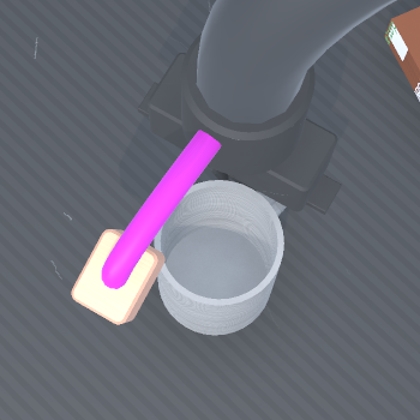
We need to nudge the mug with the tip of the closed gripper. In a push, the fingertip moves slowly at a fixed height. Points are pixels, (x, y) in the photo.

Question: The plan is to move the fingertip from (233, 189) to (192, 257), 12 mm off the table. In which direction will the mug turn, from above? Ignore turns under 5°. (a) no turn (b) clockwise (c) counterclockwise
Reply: c
